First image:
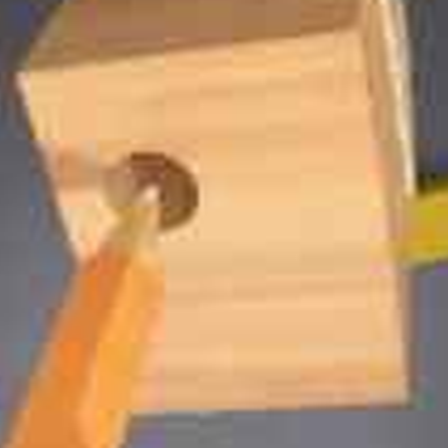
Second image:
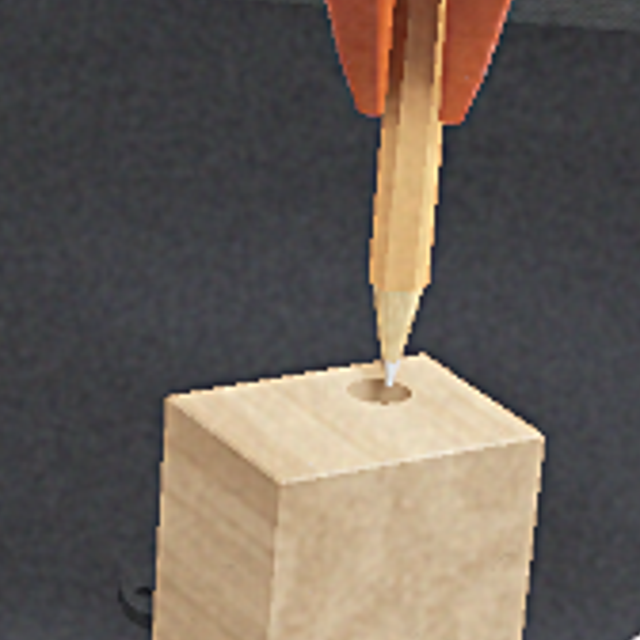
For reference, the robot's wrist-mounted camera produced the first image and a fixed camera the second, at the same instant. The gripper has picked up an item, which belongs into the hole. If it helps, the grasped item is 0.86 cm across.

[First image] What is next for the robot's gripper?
Shift the item 1.3 mm farther from the camera. Then slide it straight in.
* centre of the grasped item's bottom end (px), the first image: x=152, y=188
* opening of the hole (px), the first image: x=151, y=192
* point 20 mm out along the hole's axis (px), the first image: x=107, y=322
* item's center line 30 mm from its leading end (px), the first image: x=79, y=402
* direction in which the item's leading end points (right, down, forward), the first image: [0.23, -0.56, 0.80]
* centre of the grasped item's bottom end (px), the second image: x=388, y=384
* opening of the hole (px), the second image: x=379, y=391
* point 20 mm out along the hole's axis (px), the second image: x=390, y=264
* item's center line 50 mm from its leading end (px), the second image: x=418, y=57
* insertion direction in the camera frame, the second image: [-0.06, 0.86, 0.51]
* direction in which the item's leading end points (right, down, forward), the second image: [-0.06, 0.86, 0.51]
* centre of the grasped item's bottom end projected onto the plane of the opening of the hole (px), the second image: x=388, y=391
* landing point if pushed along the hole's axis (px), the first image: x=154, y=182
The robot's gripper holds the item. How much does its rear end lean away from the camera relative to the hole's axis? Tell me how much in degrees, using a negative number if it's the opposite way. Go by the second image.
0
